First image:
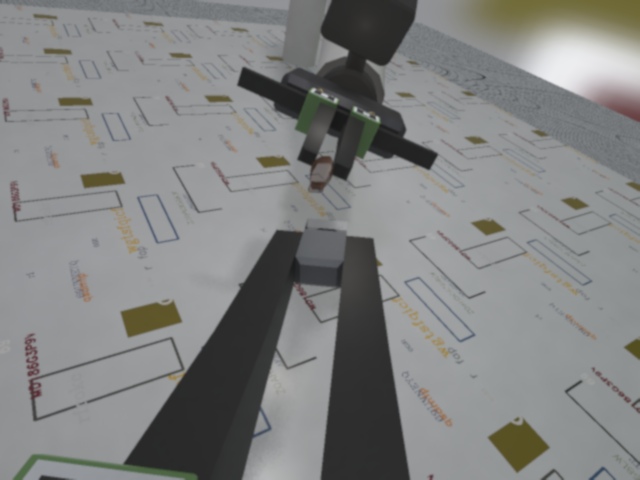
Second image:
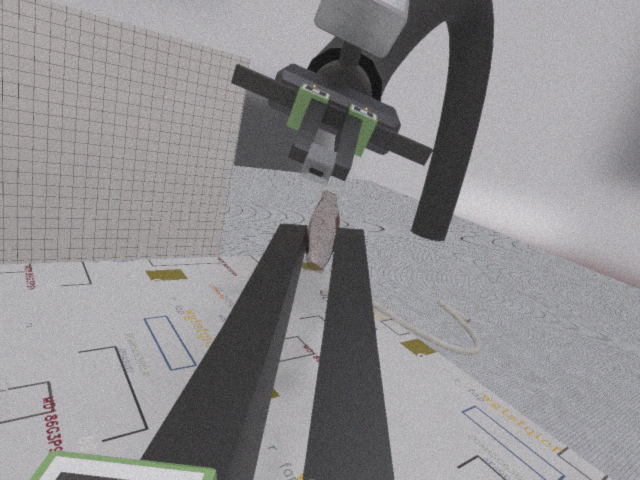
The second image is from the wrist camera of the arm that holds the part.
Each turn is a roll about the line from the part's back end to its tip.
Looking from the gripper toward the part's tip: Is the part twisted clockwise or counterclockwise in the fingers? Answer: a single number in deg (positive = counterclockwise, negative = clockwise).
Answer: -21
